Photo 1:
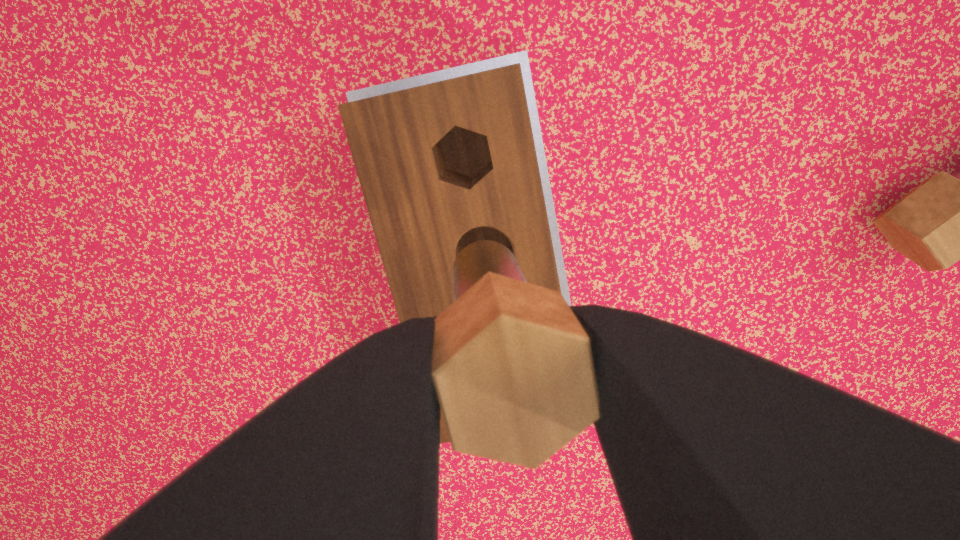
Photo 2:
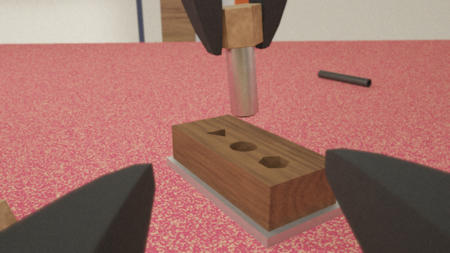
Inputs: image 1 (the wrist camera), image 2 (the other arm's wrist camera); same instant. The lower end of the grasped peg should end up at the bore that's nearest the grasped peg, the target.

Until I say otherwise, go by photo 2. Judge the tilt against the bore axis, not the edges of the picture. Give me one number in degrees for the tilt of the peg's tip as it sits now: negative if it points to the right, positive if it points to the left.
-5°
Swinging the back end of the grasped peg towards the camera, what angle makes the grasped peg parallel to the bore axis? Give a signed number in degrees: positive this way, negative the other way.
-3
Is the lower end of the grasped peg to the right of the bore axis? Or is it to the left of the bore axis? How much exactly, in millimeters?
0 mm
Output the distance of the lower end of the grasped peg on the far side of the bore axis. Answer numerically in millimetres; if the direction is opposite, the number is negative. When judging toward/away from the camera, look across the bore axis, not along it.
-3
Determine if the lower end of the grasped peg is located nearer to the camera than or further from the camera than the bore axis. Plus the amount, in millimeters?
Nearer, 3 mm
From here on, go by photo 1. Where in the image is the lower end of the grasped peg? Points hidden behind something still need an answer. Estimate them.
(484, 270)
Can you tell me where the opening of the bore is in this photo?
(484, 255)
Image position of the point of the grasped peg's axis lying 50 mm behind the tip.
(508, 358)
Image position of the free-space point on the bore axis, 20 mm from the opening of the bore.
(482, 277)
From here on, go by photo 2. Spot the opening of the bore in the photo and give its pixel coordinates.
(243, 146)
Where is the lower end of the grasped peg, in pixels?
(245, 113)
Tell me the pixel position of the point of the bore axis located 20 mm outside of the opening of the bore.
(244, 116)
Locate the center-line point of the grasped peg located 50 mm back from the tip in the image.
(238, 30)
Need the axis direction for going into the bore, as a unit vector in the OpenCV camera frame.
[0.00, 0.95, 0.33]
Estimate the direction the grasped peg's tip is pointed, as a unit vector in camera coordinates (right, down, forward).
[0.10, 0.92, 0.37]
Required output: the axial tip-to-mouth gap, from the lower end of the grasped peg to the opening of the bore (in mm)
23 mm
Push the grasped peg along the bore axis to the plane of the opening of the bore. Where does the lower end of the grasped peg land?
(244, 147)
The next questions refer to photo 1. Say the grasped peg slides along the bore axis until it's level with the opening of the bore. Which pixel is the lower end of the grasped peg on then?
(486, 246)
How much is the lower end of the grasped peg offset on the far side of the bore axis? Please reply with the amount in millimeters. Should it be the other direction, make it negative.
-3
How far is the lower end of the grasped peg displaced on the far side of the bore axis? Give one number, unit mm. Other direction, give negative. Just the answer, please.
-3
